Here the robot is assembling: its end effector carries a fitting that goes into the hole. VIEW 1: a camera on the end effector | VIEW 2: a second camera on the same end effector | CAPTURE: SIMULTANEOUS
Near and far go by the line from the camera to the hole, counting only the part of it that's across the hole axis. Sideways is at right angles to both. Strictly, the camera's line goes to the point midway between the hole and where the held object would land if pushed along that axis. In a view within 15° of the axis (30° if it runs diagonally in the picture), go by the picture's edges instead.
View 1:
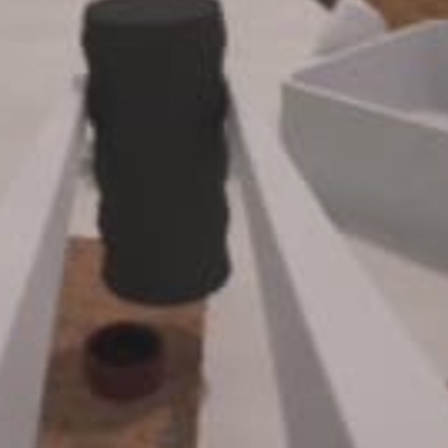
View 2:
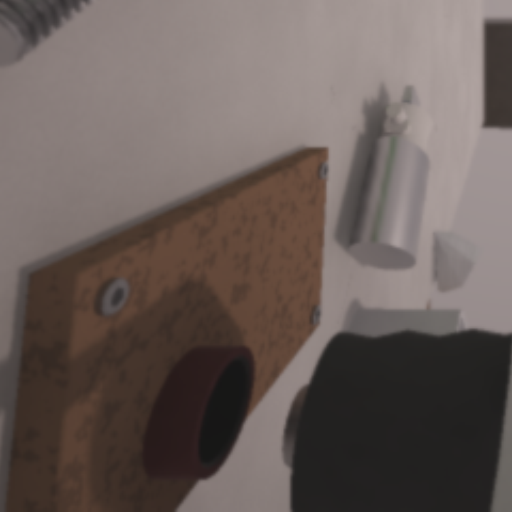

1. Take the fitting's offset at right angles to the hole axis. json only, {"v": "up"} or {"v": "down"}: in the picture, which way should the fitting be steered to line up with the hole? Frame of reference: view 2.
{"v": "up"}
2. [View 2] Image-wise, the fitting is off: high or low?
Low
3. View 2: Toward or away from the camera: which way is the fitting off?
Away from the camera
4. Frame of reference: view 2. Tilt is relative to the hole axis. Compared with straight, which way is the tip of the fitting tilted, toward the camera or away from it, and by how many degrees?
Away from the camera, 2°
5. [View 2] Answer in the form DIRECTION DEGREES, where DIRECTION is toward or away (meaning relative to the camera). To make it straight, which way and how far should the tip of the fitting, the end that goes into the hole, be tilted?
toward 2
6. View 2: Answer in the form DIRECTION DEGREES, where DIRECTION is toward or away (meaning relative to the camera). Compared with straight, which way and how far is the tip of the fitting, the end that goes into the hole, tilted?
away 2
